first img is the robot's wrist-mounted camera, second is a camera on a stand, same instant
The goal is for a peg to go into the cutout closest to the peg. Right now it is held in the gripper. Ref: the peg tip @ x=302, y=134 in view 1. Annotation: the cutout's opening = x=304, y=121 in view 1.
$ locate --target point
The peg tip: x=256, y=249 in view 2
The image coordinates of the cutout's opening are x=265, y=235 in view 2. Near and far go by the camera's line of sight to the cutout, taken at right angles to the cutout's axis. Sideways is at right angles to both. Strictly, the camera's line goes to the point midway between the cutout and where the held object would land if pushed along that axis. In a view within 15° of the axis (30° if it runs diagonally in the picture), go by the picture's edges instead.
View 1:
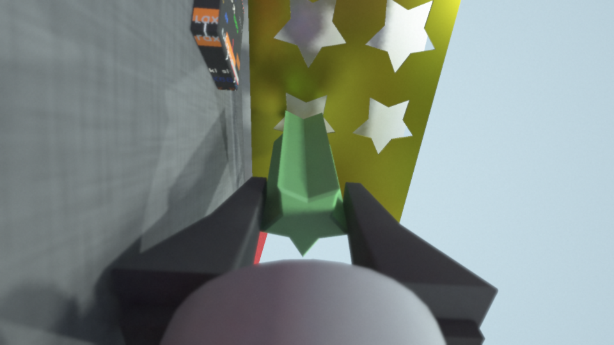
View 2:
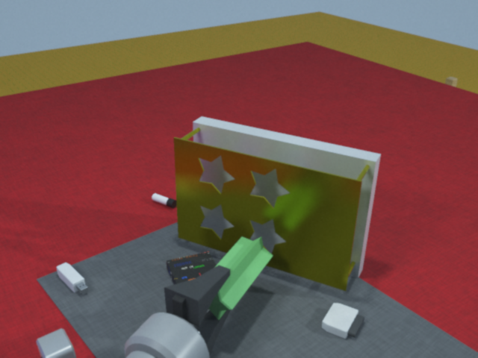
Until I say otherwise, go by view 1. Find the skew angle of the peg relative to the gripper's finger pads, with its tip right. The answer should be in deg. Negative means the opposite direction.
-2
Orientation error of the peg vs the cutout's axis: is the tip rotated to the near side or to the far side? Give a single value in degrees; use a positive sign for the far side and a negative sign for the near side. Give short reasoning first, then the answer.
If it were straight, the peg would be seen about 22° from end-on
It's seen about 22° from end-on
Its back end leans 22 - 22 = 0°
Answer: 0
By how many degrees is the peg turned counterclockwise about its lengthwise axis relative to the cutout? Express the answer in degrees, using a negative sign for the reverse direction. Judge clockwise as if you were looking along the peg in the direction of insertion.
0
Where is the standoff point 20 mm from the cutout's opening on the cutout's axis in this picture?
x=305, y=131
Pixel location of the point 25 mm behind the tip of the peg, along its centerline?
x=303, y=150
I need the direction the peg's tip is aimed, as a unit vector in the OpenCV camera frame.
[-0.03, -0.49, 0.87]
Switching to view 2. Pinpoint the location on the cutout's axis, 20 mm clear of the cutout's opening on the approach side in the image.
x=257, y=245
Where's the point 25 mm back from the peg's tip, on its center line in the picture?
x=245, y=262
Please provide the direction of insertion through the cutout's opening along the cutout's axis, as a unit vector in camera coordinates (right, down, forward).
[0.45, -0.42, 0.79]
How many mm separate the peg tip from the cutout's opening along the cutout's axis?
24.7 mm
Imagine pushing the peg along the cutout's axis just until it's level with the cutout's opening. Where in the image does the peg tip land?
x=265, y=237
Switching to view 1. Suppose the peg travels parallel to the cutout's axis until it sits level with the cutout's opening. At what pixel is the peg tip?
x=301, y=121
